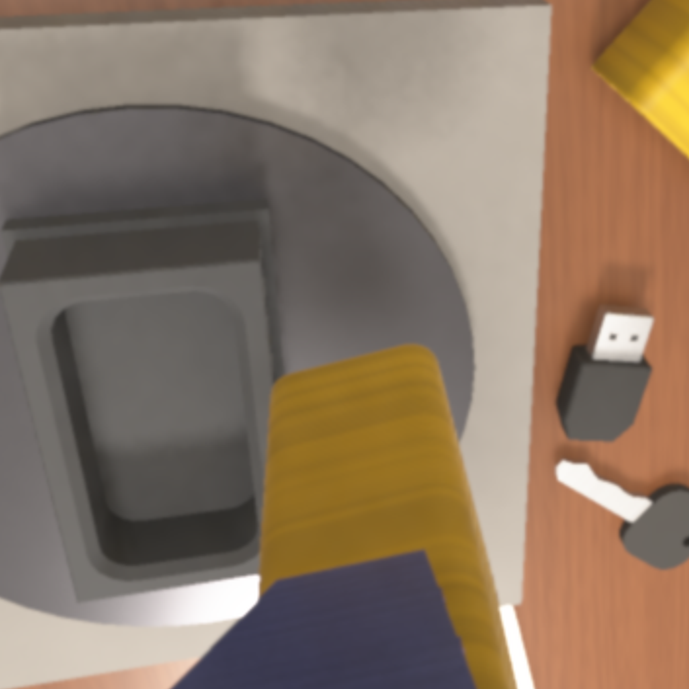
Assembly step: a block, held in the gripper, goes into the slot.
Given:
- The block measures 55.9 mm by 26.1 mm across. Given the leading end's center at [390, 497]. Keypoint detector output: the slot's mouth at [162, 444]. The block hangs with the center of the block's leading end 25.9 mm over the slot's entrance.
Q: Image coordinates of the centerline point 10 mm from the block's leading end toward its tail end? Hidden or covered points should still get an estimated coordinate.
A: [395, 540]
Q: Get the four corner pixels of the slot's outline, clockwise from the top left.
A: [42, 311], [229, 293], [261, 554], [103, 578]
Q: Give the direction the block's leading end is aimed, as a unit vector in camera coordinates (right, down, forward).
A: [-0.14, -0.45, 0.88]
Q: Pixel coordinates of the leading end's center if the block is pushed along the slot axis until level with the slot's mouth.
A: [370, 405]
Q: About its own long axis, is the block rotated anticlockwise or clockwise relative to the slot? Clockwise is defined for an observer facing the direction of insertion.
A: Anticlockwise
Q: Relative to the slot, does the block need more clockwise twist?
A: Yes.
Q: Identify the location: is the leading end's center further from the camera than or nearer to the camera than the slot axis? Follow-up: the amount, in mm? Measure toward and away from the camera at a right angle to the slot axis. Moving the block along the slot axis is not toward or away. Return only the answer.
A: 4.3 mm nearer
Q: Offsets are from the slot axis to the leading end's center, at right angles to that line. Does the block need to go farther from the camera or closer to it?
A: Farther from the camera, by 4.3 mm.
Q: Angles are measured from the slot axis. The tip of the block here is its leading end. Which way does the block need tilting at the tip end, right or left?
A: Left
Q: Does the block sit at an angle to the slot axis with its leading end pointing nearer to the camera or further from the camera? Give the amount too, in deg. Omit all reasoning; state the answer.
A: 1° further
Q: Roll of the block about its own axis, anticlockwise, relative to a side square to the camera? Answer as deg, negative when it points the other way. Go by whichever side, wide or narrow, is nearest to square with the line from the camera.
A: 9
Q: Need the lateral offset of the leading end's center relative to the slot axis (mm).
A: 38.1
